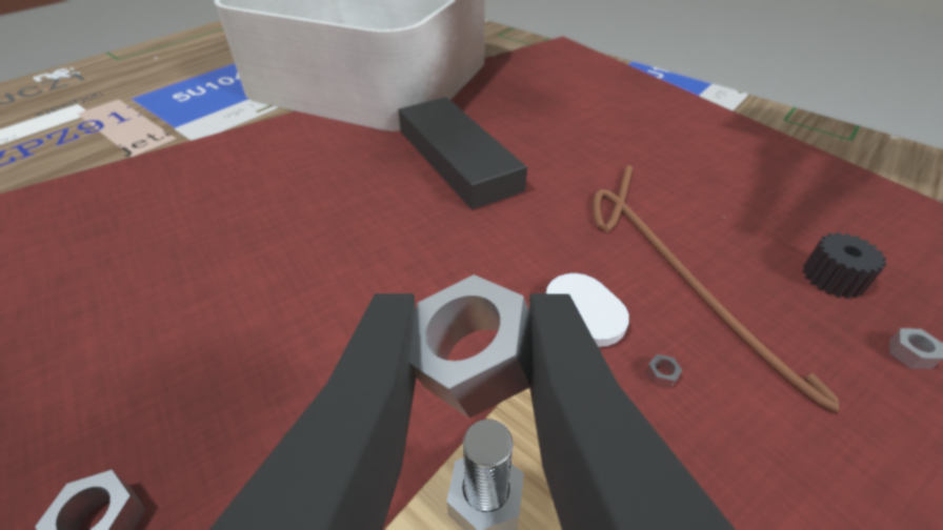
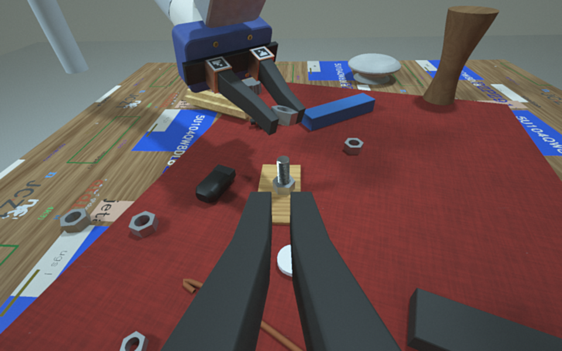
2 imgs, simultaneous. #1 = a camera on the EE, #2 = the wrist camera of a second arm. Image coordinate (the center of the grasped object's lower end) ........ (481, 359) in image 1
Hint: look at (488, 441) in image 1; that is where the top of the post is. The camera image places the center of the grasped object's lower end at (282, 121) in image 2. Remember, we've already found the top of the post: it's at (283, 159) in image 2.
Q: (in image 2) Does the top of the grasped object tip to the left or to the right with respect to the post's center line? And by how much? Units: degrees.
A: 13 deg right

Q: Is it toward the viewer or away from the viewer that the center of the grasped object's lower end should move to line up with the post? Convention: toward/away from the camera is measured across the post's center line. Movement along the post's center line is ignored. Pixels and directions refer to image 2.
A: toward

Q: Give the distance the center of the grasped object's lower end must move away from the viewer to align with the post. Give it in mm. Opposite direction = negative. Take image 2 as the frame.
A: -3.6

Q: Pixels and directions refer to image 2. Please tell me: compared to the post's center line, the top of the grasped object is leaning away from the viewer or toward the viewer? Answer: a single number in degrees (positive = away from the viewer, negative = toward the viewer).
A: 12

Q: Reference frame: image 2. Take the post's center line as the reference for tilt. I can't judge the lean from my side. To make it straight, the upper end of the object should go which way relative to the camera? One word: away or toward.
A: toward

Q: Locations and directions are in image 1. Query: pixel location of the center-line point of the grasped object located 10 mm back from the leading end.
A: (462, 327)

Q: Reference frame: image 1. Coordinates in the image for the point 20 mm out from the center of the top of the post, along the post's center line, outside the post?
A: (490, 395)

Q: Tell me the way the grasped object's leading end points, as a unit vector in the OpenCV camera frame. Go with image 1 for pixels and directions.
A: [0.31, 0.66, 0.68]

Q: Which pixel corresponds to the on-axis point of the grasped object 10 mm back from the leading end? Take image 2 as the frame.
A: (284, 109)

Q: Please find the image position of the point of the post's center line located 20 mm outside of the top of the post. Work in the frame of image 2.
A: (282, 140)

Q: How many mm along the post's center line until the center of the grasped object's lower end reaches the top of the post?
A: 36.5 mm

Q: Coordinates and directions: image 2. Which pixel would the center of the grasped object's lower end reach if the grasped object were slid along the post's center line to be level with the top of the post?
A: (283, 156)

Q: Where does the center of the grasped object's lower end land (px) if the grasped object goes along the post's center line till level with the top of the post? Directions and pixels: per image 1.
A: (479, 453)
